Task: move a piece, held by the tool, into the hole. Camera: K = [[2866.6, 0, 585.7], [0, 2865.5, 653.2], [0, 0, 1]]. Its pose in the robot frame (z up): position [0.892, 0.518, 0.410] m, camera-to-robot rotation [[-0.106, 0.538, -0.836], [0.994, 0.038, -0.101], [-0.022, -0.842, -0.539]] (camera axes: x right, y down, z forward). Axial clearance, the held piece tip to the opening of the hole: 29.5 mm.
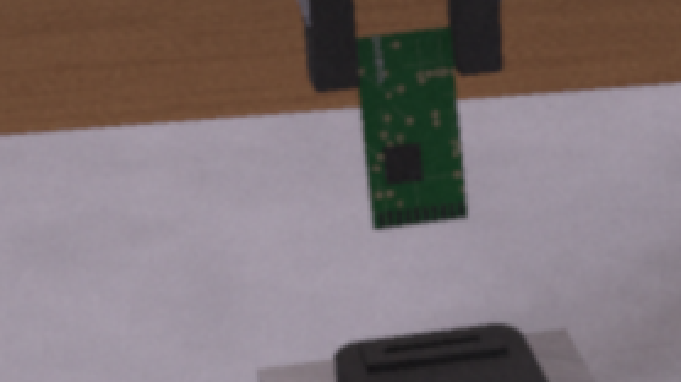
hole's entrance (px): (432, 344)
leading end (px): (420, 223)
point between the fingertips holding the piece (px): (405, 74)
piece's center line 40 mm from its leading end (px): (402, 43)
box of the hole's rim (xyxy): [383, 335, 480, 352]
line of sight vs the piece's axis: 77°
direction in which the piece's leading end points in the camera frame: [0.08, 0.93, 0.37]
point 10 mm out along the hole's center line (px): (430, 304)
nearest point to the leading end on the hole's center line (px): (425, 224)
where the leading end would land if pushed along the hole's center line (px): (427, 343)
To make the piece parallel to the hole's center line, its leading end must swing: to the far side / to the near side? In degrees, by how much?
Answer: far side, 11°
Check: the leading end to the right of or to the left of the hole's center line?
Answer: left
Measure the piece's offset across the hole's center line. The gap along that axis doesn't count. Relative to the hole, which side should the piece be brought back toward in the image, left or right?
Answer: Right
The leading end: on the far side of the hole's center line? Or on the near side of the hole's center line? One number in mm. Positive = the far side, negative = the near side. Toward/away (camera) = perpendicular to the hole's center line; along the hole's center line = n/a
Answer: 0.5
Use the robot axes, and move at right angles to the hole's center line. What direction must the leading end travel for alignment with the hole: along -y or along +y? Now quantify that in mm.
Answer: +y, 1.2 mm
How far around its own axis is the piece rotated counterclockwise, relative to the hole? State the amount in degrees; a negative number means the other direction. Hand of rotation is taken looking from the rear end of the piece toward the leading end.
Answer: 0
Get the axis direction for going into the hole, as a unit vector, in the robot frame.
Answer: [0.00, 0.00, -1.00]
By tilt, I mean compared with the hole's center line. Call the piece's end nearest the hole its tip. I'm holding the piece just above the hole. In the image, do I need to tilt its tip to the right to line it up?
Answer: No
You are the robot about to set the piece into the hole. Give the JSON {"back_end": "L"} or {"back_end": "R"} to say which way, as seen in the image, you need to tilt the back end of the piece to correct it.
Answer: {"back_end": "R"}
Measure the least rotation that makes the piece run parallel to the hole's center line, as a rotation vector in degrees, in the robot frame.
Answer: [-4, 10, 0]
